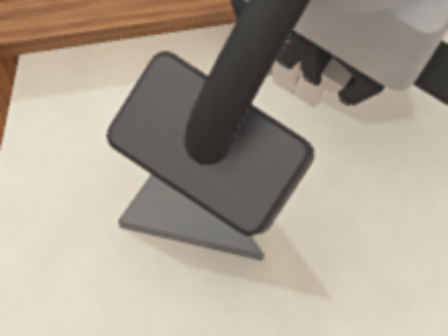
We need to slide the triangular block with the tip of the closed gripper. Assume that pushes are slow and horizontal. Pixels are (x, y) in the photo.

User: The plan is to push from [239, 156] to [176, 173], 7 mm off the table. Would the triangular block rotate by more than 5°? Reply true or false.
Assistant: true
